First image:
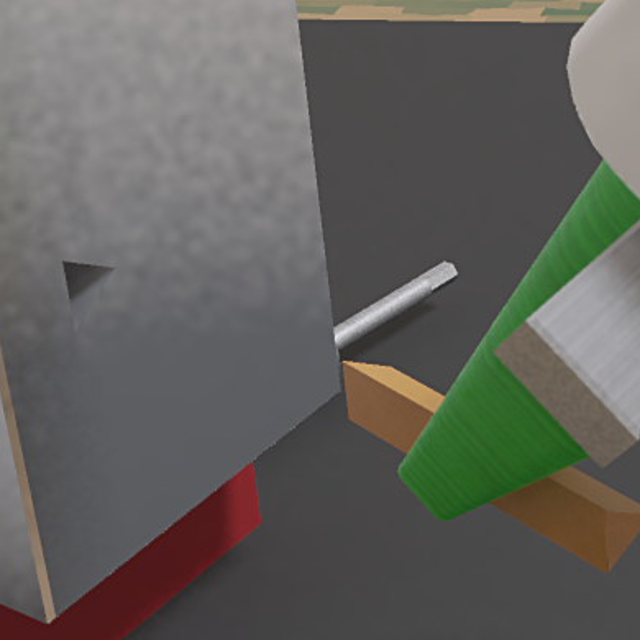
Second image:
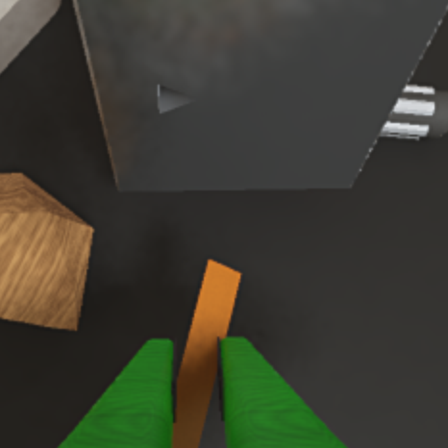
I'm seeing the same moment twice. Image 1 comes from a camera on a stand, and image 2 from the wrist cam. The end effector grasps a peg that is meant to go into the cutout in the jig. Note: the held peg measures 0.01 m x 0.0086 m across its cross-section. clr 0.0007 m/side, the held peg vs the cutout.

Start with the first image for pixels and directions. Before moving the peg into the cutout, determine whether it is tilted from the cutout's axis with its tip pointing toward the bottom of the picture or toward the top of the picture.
up
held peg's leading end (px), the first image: (359, 381)
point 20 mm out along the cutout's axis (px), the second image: (173, 168)
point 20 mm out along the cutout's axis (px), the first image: (183, 313)
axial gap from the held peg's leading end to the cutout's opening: 42 mm
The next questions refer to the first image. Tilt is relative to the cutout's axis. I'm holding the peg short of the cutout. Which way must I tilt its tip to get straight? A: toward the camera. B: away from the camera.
A
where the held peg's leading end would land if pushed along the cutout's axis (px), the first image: (143, 322)
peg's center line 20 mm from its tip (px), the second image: (200, 341)
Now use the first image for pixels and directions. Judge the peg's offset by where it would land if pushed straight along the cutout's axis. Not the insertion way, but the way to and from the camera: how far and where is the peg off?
16 mm too far from the camera
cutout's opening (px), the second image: (172, 99)
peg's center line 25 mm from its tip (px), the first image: (477, 448)
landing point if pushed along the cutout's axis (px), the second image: (214, 125)
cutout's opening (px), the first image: (84, 287)
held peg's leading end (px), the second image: (219, 268)
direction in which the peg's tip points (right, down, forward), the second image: [0.24, -0.94, 0.24]
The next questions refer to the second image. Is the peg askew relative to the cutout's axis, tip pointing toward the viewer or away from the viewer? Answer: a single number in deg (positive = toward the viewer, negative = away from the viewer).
+1
